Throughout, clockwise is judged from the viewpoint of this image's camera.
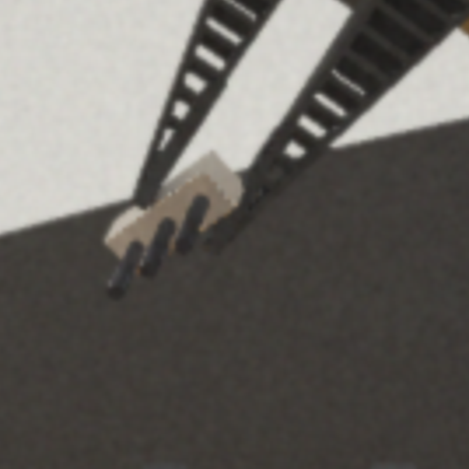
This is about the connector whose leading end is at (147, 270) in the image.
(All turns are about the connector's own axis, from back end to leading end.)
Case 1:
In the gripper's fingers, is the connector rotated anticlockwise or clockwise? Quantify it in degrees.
Clockwise, 15°
